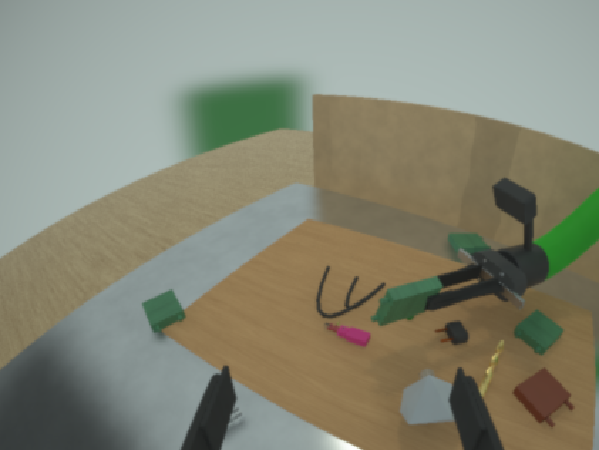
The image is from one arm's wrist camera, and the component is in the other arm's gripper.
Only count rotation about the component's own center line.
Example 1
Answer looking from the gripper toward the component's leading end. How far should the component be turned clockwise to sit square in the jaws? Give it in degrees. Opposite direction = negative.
20
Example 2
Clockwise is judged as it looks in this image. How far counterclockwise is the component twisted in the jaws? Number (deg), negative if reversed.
-20
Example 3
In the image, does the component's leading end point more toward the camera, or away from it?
toward
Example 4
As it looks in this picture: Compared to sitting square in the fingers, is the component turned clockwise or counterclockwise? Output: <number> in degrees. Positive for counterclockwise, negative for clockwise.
-20
